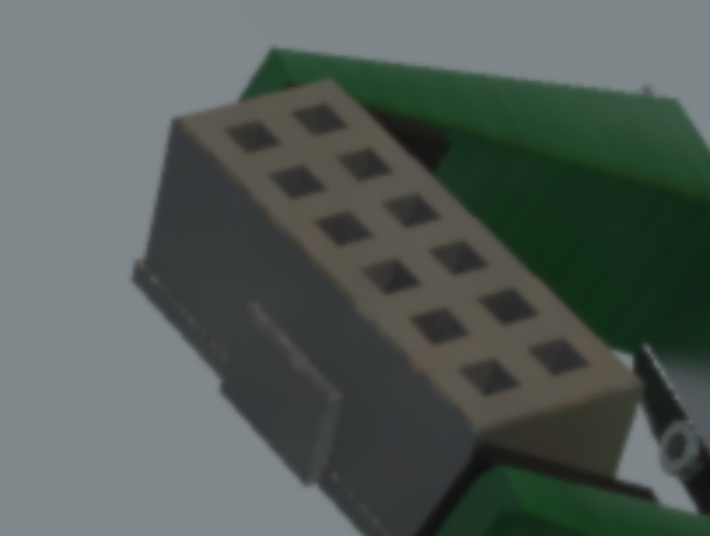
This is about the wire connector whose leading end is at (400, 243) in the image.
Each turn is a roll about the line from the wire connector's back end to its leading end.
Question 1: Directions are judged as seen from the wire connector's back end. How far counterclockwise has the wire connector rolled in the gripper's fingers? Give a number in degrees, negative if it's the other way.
-16
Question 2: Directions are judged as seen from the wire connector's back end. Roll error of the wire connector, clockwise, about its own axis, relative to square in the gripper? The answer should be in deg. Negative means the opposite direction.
16
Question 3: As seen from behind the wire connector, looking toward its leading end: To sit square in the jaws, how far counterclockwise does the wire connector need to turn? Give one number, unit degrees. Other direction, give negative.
16
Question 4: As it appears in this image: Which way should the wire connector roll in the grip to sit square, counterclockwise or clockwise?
Clockwise
